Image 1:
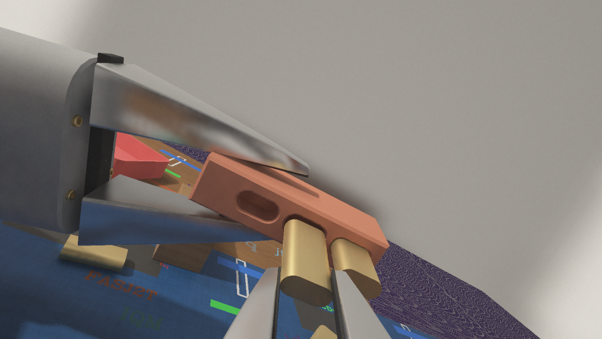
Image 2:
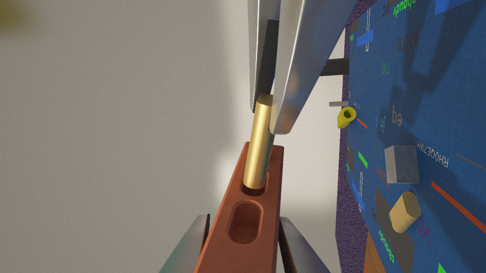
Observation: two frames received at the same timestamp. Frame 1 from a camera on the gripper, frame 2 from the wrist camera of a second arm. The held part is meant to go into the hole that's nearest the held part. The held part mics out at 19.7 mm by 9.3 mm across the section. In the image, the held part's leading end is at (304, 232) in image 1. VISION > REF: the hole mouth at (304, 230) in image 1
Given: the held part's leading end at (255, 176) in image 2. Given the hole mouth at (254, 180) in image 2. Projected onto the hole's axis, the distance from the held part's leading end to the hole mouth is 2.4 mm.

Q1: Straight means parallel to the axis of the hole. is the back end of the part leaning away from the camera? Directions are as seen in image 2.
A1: yes
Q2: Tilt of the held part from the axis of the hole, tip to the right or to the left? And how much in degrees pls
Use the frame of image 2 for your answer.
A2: 5° left
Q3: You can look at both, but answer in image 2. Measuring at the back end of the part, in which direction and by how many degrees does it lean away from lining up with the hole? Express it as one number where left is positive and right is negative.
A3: -5°
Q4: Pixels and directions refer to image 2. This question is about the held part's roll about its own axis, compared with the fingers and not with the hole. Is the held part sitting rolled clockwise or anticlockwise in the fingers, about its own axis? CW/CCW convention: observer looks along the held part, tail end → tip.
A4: Clockwise
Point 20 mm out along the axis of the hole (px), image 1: (305, 254)
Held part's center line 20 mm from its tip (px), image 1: (305, 262)
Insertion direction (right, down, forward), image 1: [0.00, -0.28, 0.96]
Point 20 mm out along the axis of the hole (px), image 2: (258, 140)
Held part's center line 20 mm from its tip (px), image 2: (263, 135)
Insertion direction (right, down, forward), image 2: [-0.05, 0.91, 0.42]
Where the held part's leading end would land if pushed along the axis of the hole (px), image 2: (255, 180)
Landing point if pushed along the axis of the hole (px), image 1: (304, 230)
